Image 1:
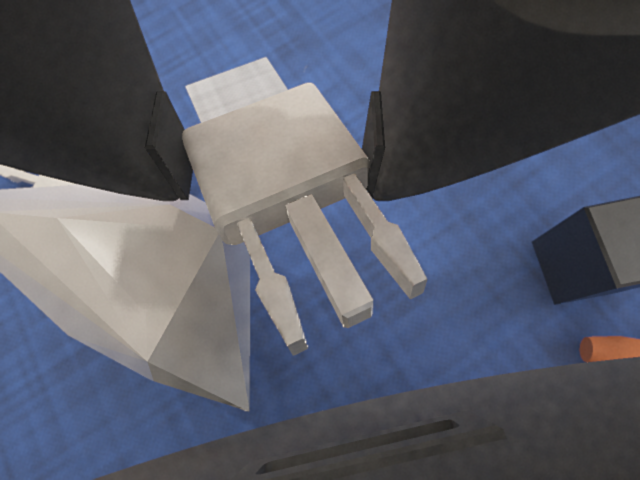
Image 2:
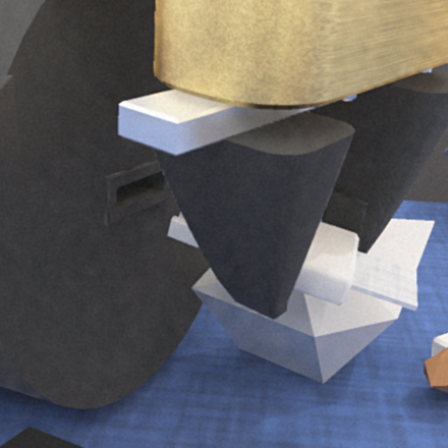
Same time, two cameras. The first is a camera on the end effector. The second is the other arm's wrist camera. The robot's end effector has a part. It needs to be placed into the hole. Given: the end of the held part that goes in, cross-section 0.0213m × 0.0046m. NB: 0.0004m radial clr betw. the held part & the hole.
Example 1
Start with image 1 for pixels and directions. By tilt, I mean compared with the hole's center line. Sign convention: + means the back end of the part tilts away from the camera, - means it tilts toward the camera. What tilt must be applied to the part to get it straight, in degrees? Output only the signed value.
-13.9
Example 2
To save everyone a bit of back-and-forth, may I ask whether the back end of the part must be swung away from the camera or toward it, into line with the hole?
Toward
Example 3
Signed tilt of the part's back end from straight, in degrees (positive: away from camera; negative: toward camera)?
+13.9°
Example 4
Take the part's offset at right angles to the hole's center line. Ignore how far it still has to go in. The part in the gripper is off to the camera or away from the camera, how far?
Away from the camera, 3 mm.
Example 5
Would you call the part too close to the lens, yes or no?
No
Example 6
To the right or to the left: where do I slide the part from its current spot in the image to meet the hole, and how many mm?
To the left, 4 mm
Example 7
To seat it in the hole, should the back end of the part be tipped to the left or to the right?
right
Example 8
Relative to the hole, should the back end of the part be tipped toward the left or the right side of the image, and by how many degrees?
Toward the right side, 13.1 degrees
